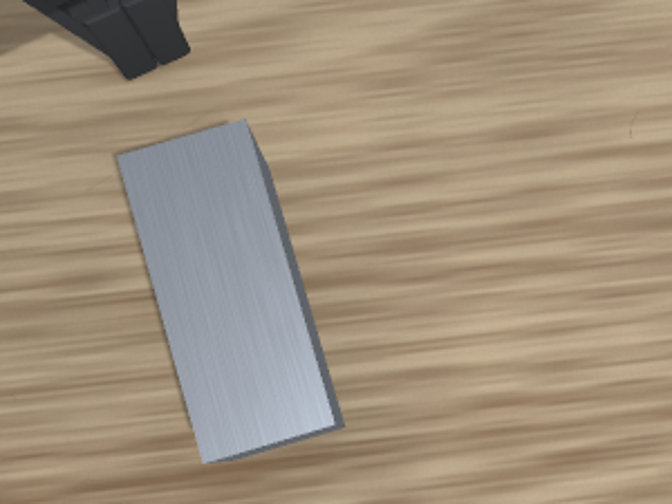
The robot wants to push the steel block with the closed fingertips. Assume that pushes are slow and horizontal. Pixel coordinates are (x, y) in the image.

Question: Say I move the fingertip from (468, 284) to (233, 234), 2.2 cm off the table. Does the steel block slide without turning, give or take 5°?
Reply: No.
